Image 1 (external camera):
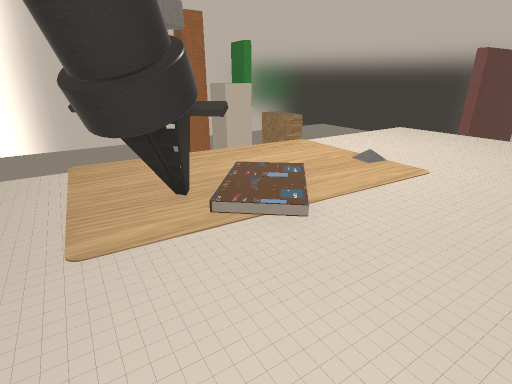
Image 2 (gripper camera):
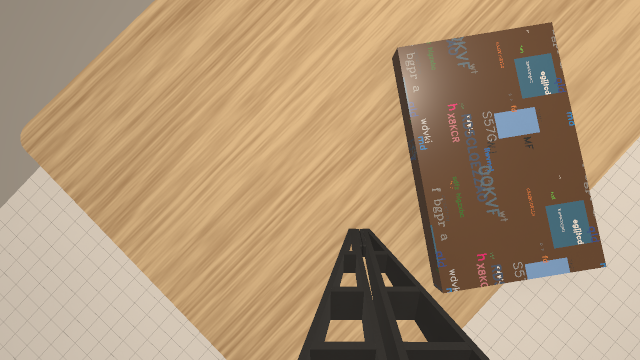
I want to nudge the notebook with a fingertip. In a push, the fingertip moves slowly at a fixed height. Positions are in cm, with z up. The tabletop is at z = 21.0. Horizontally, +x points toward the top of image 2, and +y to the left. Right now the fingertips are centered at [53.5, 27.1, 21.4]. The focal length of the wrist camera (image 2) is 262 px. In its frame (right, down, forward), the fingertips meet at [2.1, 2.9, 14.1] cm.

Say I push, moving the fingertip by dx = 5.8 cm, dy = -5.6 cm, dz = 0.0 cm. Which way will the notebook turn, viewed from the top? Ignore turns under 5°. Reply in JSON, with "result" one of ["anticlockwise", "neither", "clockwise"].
{"result": "clockwise"}

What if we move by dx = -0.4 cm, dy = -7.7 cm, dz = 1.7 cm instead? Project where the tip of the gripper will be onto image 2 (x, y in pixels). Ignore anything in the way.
[529, 248]

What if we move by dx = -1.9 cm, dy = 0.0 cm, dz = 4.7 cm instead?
[377, 308]
